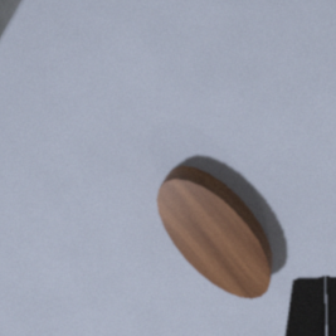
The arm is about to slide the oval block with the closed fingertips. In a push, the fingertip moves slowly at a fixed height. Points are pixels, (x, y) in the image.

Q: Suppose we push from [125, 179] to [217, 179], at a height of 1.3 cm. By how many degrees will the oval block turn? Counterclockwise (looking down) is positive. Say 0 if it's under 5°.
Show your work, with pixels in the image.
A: In the image, it goes mostly right.
The center of mass is at [218, 234].
The push's line passes above the center of mass.
Pushing right, above the center of mass, turns it clockwise.
Answer: -32
